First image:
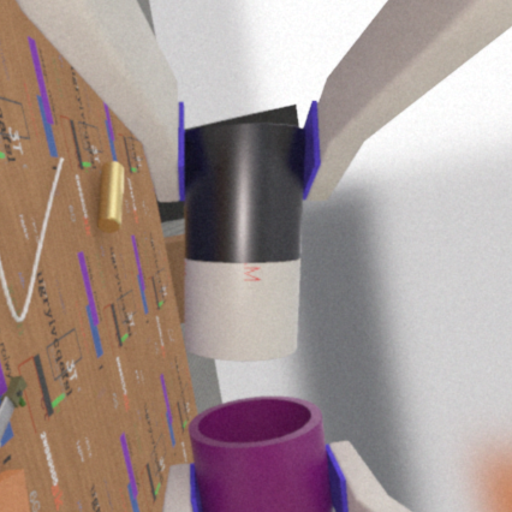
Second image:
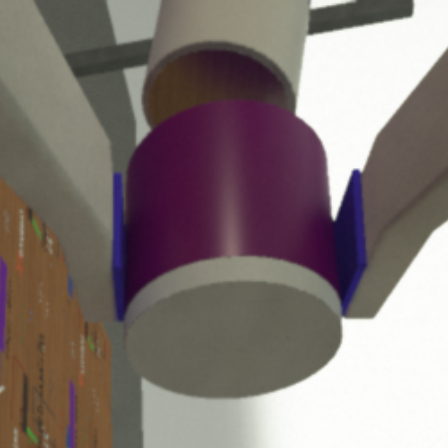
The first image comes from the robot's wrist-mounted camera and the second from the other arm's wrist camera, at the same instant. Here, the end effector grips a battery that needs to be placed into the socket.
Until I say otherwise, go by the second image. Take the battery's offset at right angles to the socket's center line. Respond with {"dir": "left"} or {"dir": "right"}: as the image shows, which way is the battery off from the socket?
{"dir": "left"}

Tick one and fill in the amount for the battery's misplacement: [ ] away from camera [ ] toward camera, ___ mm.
Away from camera, 3.2 mm

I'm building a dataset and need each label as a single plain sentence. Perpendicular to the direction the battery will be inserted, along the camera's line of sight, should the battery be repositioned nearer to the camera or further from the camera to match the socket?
It should be repositioned nearer to the camera.

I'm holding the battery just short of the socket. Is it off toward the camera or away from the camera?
It's off away from the camera.

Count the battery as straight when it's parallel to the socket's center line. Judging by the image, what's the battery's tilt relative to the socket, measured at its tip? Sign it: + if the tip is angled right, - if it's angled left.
-9°

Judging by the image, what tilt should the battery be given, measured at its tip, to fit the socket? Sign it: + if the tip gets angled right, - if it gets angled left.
9°

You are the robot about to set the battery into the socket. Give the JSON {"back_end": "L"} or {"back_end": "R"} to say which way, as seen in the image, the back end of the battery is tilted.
{"back_end": "R"}
